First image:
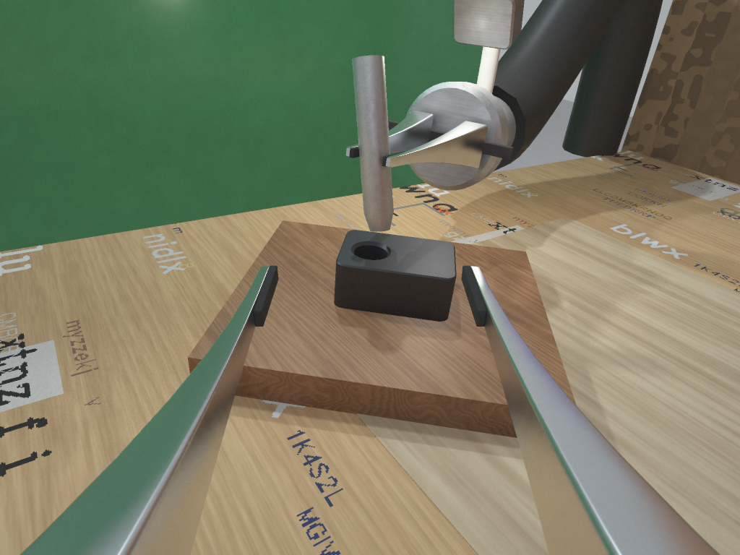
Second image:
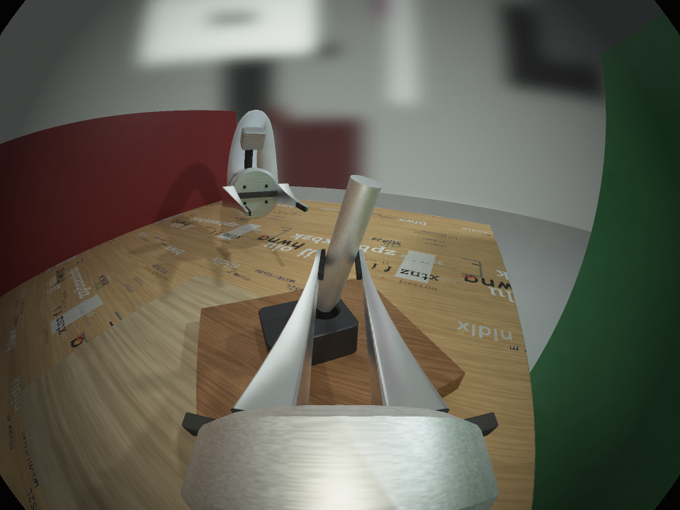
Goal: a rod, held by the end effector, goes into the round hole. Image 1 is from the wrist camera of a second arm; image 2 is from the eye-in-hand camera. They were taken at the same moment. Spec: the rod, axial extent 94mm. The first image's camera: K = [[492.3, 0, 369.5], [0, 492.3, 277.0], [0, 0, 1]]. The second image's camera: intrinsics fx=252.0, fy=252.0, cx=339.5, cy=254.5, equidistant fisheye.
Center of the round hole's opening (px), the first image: (371, 250)
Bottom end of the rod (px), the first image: (380, 229)
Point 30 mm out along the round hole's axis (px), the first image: (375, 202)
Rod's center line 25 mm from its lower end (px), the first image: (377, 187)
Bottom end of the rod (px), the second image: (324, 306)
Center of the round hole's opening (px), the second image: (325, 310)
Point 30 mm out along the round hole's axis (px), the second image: (323, 275)
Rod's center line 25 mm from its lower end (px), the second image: (332, 280)
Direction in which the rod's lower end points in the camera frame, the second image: [-0.27, 0.80, 0.53]
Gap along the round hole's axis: 10.0 mm
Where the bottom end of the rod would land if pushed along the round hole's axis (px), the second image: (324, 317)
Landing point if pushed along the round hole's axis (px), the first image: (378, 244)
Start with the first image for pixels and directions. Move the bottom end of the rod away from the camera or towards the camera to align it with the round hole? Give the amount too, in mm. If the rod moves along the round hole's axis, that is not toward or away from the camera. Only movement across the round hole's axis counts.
7.8 mm towards
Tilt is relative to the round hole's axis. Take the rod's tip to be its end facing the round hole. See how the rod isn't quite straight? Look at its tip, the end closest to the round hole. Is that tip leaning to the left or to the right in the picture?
Right
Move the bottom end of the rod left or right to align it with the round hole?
Left
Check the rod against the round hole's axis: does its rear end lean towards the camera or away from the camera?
Away
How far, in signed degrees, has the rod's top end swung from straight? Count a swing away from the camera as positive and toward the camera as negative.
+16°
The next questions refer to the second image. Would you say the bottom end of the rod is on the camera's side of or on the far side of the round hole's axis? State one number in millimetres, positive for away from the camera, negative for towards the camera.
-8.8
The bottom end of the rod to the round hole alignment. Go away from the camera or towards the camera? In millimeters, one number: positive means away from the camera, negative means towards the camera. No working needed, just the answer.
8.8
